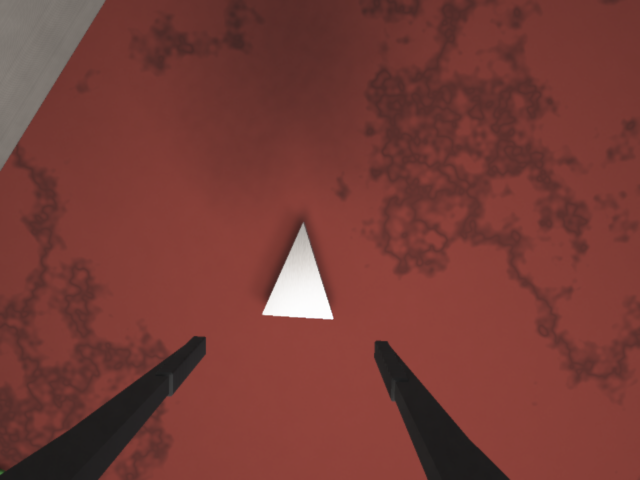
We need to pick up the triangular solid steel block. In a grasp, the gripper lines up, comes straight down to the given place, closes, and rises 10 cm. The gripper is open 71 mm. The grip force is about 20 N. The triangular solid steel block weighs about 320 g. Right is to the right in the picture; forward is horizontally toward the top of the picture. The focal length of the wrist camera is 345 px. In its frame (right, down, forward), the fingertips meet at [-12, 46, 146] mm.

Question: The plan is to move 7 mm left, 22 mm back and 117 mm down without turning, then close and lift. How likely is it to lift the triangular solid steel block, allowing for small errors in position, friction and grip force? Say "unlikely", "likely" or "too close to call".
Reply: unlikely

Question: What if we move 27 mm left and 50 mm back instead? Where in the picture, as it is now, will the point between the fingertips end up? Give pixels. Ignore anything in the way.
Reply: [228, 460]

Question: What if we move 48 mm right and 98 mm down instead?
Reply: [369, 294]
